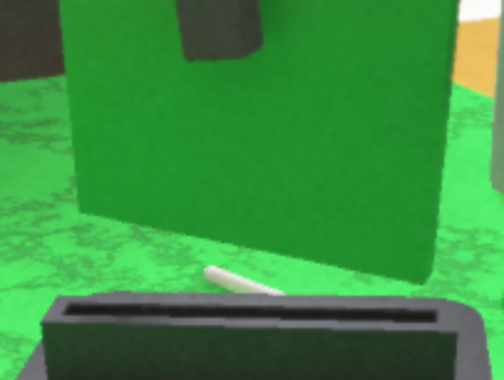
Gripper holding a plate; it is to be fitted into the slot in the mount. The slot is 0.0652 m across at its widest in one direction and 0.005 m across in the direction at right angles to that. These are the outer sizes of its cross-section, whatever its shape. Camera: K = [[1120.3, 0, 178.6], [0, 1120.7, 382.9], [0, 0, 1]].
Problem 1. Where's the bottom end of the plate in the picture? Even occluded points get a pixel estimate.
(245, 241)

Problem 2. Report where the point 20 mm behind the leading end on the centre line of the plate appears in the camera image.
(244, 130)

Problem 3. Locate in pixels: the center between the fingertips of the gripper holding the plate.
(242, 44)

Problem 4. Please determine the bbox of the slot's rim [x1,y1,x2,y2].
[63, 302, 436, 322]

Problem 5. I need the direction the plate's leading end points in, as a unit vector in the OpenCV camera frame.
[0.04, 0.82, 0.56]

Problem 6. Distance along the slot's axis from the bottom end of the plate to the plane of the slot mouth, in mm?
13 mm

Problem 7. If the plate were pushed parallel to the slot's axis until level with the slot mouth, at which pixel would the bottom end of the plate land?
(247, 308)

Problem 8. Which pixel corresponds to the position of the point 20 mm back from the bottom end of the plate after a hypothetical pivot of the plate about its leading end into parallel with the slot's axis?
(241, 126)

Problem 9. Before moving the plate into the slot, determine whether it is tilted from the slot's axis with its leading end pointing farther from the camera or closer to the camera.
Farther

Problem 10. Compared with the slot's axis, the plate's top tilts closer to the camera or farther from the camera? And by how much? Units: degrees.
6° closer

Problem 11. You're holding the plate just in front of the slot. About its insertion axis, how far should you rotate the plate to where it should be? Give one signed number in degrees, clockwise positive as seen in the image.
-19°

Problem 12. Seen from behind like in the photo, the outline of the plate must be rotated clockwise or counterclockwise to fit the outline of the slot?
counterclockwise
